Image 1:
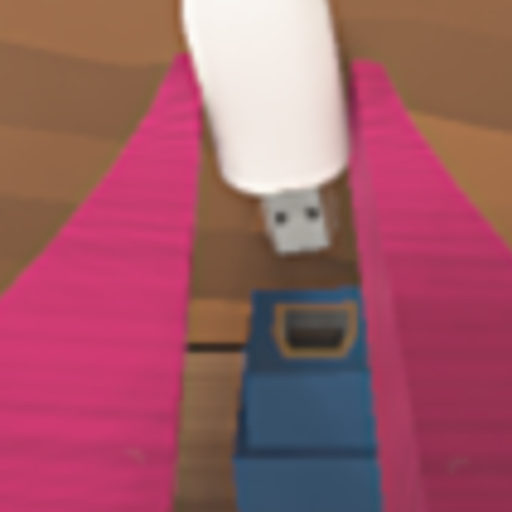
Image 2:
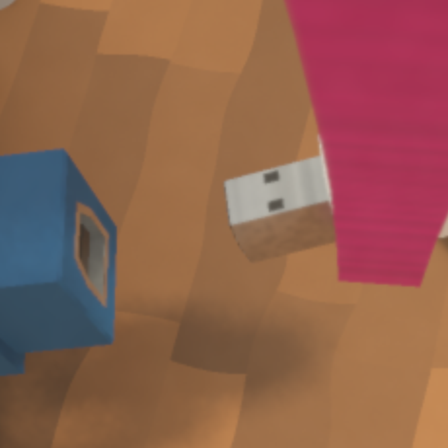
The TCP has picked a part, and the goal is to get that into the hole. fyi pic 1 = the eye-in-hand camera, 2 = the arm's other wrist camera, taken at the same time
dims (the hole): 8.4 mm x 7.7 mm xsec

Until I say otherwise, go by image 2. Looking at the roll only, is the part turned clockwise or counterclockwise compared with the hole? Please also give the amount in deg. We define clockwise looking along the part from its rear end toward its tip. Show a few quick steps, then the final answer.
Across its tip, its midline runs from [231, 188] to [240, 250]
Matched to the hole, that would run from [232, 190] to [239, 248]
So it's rolled about 4° counterclockwise
Answer: Counterclockwise, 4°

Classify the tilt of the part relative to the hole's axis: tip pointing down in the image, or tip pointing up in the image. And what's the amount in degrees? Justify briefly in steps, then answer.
Tip at [236, 219]
10 mm back along its center line: [318, 197]
If it were straight, that would be at [320, 210]
The difference has a component of 12.3 px up in the image
At about 9.09 px/mm, that's 12.3 / 9.09 = 1.4 mm
Its rear end leans asin(1.4 / 10) = 8° that way, so its tip points down in the image
Answer: Down, 8°

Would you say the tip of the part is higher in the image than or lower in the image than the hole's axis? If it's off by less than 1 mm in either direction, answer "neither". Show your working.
Tip at [236, 219], hole at [91, 251]
Gap along the axis ≈ 18.5 mm
Pushed straight in, it lands at [84, 235]
Its miss has a component of 16.5 px up in the image
Scale that way ≈ 8.72 px/mm
Offset = 16.5 / 8.72 = 1.9 mm
Answer: Higher

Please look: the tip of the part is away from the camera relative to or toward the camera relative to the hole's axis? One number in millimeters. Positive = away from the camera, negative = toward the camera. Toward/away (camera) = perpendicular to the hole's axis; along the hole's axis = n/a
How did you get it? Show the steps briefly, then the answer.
Image 2: tip at [236, 219], hole at [91, 251]
Image 1: tip at [302, 228], hole at [315, 329]
Let g be the gap along the axis, d the offset away from image 2's camera, and s the offset downward in image 2
s ≈ -1.9 mm
In image 2 it looks 16.8 mm out along the axis: 0.94 g + 0.34 d = 16.8
In image 1 it looks -0.8 mm across the axis (right is positive): -0.48 d + 0.88 s = -0.8
Solving: g = 18.5 mm, d = -1.8 mm
Answer: -1.8
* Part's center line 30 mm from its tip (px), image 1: [258, 23]
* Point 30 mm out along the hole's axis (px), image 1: [304, 136]
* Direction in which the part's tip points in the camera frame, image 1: [0.21, 0.84, 0.49]
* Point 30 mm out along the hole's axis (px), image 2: [336, 225]
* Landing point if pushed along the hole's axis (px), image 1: [309, 343]
